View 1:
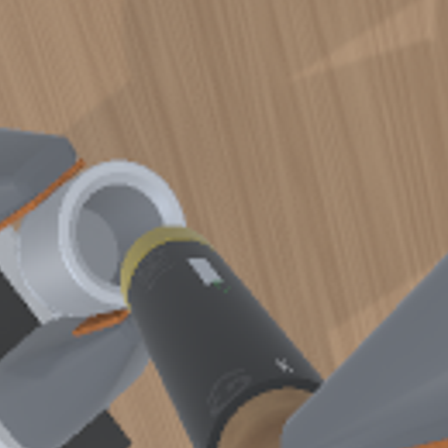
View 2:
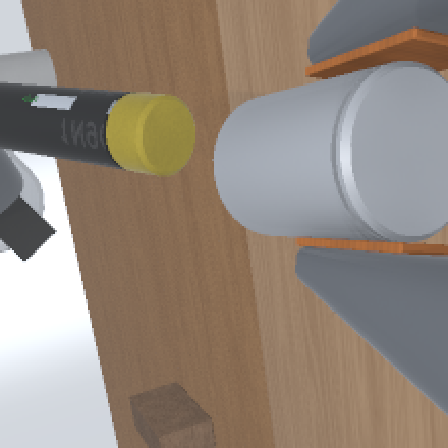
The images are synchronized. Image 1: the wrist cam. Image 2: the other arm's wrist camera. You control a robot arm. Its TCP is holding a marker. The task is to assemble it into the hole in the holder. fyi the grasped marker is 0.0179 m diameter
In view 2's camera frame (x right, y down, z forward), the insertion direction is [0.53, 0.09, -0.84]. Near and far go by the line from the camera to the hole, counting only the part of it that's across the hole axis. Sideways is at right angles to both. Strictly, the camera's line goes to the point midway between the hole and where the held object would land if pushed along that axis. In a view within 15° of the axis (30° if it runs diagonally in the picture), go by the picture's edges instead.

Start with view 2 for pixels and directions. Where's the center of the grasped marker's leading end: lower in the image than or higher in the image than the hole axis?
higher
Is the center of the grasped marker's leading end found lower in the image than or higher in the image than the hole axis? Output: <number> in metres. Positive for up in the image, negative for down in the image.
0.0091
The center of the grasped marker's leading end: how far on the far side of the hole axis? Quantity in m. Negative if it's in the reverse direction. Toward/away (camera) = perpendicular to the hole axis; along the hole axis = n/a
-0.0058
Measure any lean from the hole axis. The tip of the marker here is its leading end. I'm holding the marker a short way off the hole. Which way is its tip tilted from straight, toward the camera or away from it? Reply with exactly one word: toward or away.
away
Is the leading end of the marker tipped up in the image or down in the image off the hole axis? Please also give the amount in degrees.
11 degrees down
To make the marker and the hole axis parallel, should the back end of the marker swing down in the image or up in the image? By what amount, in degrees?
11 degrees down
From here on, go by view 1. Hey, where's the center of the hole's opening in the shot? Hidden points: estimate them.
(124, 234)
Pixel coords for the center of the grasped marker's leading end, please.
(170, 279)
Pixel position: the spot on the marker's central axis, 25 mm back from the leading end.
(194, 316)
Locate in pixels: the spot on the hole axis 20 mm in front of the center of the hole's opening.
(157, 221)
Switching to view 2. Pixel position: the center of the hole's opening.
(273, 166)
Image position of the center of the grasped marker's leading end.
(170, 136)
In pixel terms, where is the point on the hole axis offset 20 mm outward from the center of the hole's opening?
(222, 171)
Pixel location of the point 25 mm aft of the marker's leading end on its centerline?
(99, 127)
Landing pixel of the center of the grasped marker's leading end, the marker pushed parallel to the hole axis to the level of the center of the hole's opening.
(240, 121)
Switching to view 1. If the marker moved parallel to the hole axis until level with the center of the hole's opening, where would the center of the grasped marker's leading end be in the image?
(118, 292)
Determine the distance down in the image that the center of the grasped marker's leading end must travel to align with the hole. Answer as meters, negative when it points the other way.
-0.0097
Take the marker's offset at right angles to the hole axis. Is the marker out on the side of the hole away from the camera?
No
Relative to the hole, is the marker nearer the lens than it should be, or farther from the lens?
Nearer
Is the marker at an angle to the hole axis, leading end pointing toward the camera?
no
